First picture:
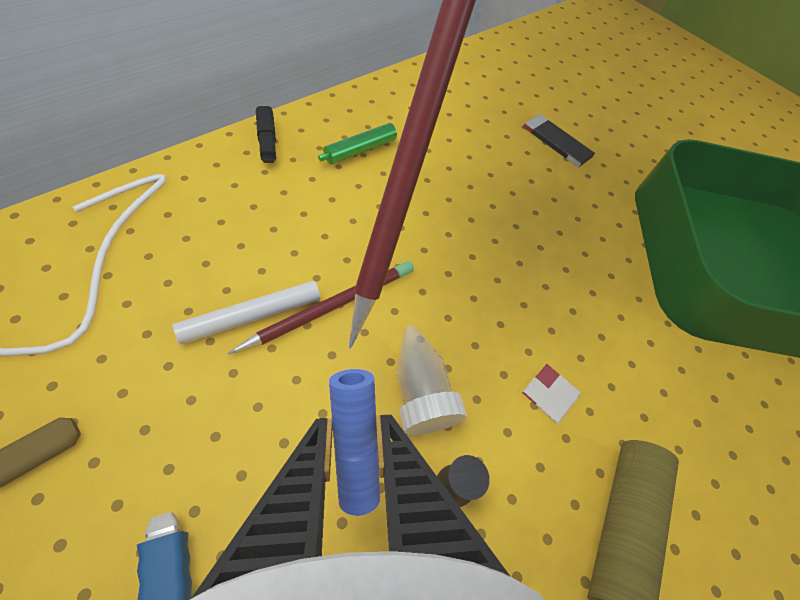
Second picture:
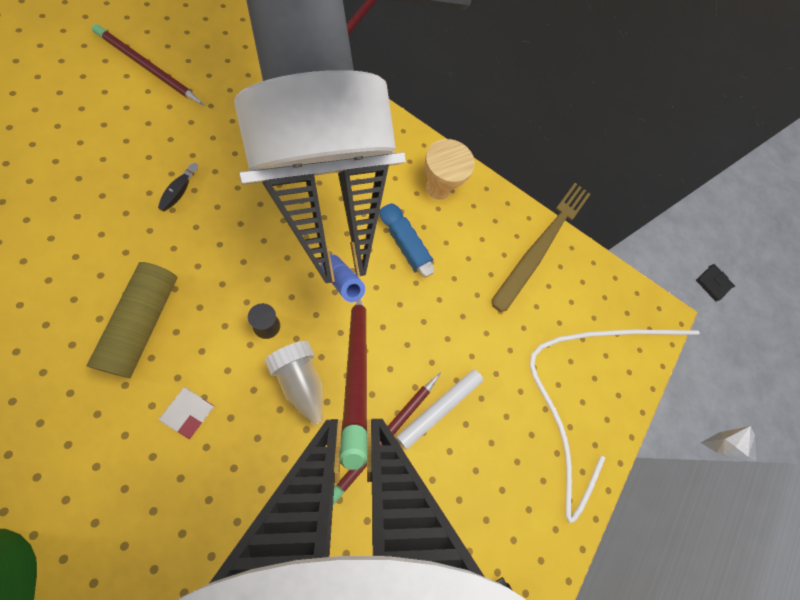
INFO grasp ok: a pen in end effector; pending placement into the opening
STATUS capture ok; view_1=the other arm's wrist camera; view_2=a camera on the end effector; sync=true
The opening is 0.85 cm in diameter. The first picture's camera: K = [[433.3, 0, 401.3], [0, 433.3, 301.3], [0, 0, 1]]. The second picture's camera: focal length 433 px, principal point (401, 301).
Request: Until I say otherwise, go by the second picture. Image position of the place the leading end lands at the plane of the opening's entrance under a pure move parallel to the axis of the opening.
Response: (353, 290)
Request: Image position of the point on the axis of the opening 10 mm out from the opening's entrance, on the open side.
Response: (359, 297)
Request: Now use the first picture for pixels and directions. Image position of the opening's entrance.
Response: (351, 378)
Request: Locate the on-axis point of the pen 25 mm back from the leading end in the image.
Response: (372, 275)
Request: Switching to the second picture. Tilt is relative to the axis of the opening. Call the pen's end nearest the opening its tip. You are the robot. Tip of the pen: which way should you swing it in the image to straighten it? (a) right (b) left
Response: b
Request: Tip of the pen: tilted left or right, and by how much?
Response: Right by 19°
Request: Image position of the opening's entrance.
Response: (353, 290)
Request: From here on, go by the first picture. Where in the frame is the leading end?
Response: (349, 348)
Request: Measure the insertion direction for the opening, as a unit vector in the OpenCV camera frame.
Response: [0.03, 0.96, 0.28]
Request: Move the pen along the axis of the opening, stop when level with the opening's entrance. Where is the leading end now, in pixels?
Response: (351, 378)
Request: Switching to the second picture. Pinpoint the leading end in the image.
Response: (359, 297)
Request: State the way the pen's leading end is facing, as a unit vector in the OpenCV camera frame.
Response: [-0.08, -0.39, 0.92]
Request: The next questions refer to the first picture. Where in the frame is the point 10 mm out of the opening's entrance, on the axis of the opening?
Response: (349, 350)
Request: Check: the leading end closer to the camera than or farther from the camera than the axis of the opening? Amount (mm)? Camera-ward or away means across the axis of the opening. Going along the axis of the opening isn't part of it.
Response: 0 mm
